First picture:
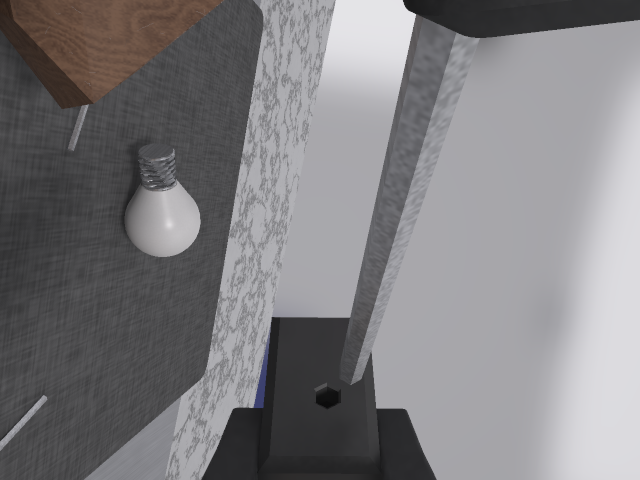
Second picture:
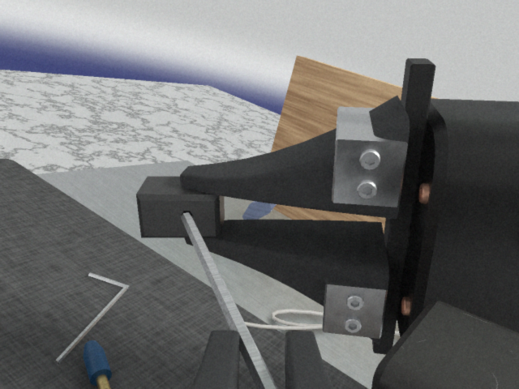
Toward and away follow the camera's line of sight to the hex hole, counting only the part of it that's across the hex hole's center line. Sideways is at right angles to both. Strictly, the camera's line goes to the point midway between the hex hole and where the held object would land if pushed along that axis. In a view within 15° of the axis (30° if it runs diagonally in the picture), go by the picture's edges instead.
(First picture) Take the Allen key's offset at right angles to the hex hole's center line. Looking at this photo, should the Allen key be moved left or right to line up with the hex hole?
It should be moved left.
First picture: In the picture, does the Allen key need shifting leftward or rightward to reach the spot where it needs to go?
It needs shifting leftward.
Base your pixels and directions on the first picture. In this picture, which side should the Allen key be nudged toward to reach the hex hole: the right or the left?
It should be nudged toward the left.
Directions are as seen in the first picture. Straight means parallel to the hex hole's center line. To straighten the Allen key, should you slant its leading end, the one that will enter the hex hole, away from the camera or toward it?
toward
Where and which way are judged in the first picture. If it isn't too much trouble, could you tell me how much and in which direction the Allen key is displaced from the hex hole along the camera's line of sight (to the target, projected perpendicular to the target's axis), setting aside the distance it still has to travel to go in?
0.8 mm toward the camera
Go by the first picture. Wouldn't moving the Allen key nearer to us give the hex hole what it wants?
No
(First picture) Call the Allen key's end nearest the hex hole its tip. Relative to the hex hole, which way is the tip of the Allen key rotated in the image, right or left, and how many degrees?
Left, 3 degrees
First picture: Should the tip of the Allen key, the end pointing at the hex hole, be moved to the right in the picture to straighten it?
Yes
